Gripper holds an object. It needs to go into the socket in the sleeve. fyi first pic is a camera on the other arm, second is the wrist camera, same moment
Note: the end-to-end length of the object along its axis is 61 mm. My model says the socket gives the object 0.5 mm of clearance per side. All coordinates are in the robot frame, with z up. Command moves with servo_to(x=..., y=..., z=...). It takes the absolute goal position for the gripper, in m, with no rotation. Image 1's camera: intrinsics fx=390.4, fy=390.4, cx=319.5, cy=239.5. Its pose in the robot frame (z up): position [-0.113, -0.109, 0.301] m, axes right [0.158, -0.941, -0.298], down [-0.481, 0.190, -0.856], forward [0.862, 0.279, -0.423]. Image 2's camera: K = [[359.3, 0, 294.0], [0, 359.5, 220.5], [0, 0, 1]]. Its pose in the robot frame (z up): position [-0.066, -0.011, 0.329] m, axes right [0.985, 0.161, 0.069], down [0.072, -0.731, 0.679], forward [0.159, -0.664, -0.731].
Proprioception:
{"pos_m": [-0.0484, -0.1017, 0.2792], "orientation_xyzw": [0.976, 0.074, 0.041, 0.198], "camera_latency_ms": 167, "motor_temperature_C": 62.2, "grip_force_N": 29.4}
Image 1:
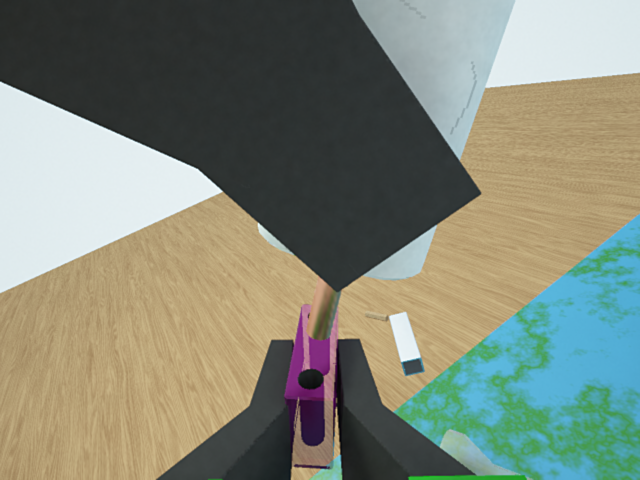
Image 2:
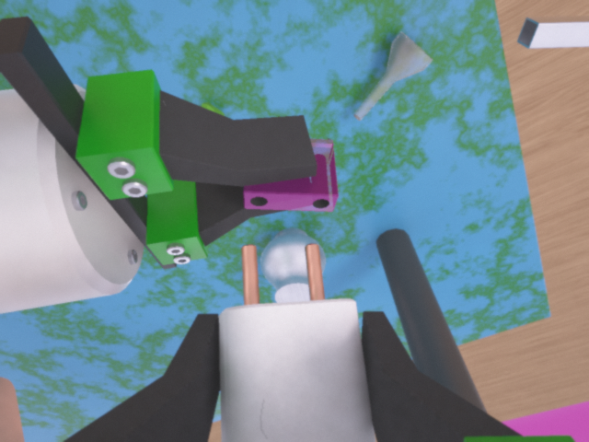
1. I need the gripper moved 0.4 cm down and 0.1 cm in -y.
servo_to(x=-0.0484, y=-0.1027, z=0.2752)
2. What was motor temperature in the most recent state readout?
62.2 C
